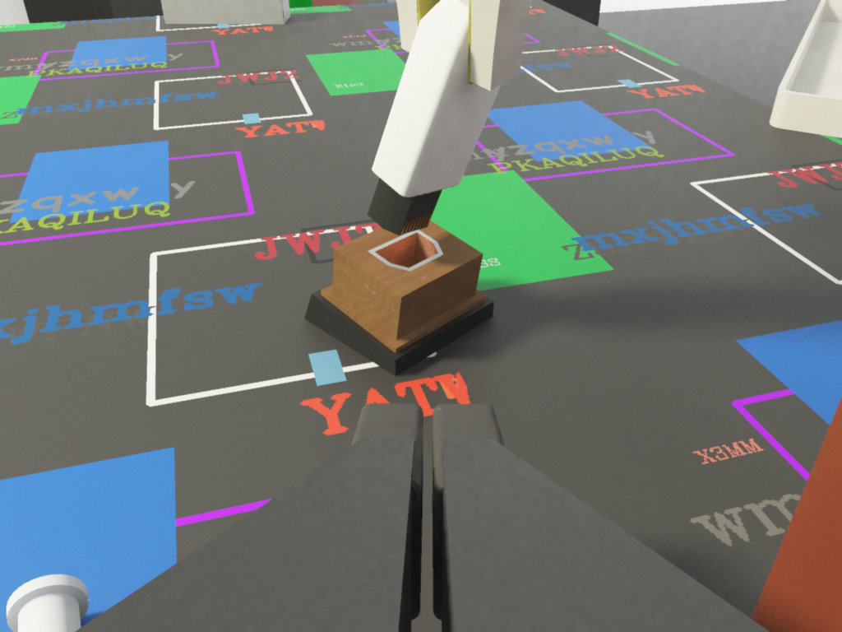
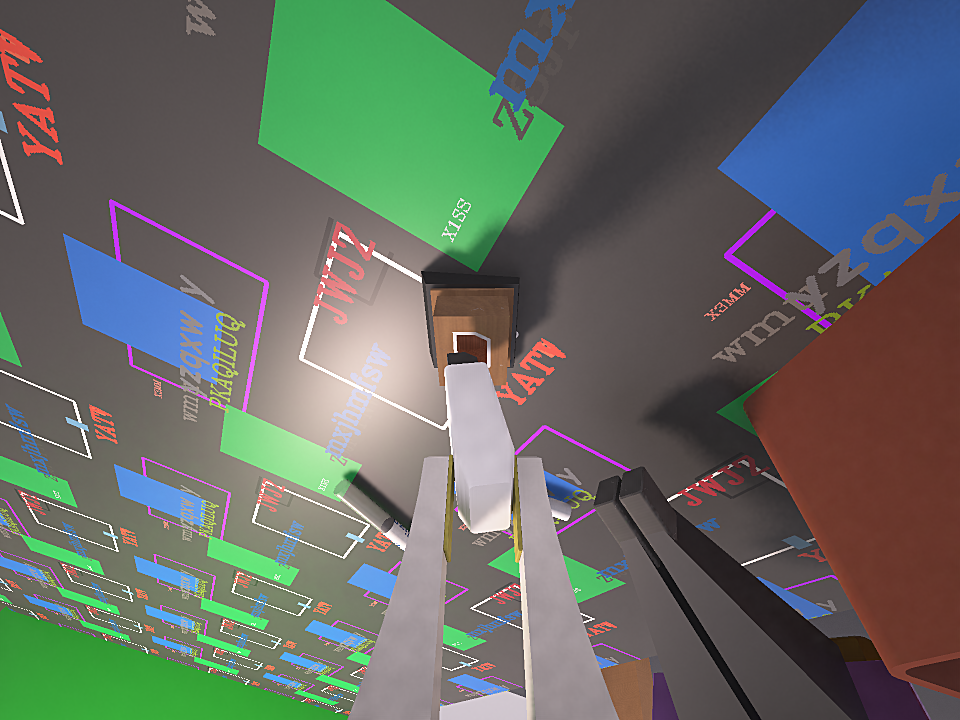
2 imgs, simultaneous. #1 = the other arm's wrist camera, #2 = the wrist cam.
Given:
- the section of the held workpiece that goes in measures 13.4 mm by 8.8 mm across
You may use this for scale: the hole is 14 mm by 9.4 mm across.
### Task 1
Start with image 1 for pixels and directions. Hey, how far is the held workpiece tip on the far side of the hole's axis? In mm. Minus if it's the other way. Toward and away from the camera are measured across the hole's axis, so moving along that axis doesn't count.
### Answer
0.9

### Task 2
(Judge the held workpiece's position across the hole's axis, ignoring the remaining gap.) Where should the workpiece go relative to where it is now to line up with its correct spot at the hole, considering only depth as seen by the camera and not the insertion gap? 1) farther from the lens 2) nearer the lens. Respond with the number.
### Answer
2

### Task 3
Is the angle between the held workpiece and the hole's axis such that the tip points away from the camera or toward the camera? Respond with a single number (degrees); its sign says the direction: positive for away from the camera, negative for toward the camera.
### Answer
-1

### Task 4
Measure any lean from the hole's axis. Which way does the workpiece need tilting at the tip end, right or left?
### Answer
Right

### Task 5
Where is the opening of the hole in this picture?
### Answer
(409, 251)

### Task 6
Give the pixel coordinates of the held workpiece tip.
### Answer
(400, 220)

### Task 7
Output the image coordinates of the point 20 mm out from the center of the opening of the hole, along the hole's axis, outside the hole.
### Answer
(418, 175)

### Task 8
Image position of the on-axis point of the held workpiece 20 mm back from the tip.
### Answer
(428, 145)

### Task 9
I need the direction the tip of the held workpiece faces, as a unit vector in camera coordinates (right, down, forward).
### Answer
[-0.32, 0.73, 0.61]

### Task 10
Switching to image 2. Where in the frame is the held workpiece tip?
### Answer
(462, 371)

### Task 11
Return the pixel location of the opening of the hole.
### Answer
(472, 353)

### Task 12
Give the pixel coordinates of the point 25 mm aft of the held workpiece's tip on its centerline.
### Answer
(472, 422)

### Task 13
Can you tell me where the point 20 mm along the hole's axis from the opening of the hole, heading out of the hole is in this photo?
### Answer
(470, 396)

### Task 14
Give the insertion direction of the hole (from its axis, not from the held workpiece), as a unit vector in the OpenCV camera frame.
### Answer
[0.00, -0.61, 0.79]

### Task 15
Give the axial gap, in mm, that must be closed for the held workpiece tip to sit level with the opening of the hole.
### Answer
7.4 mm

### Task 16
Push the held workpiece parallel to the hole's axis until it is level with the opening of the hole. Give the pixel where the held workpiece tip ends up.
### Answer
(463, 356)

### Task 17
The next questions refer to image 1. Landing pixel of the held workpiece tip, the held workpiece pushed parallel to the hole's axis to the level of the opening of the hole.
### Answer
(397, 247)

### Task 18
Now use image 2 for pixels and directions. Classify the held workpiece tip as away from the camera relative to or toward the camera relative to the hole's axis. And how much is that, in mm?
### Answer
Away, 1.5 mm

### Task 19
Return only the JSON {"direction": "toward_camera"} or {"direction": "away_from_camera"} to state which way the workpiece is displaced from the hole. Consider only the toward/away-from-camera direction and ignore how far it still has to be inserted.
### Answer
{"direction": "away_from_camera"}

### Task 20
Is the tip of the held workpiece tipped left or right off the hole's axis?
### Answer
Left

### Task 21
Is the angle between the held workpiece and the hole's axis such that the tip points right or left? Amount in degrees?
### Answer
Left, 8°
